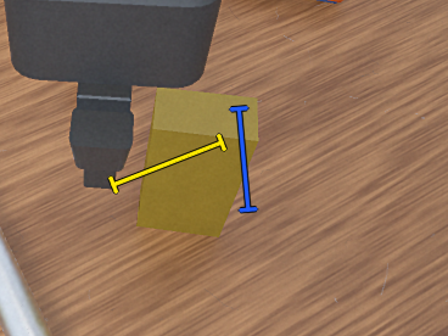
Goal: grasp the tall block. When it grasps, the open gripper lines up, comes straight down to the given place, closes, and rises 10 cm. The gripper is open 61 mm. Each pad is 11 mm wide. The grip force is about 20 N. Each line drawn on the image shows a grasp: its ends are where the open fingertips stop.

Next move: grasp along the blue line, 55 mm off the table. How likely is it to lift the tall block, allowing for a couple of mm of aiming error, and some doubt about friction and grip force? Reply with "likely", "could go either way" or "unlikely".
likely
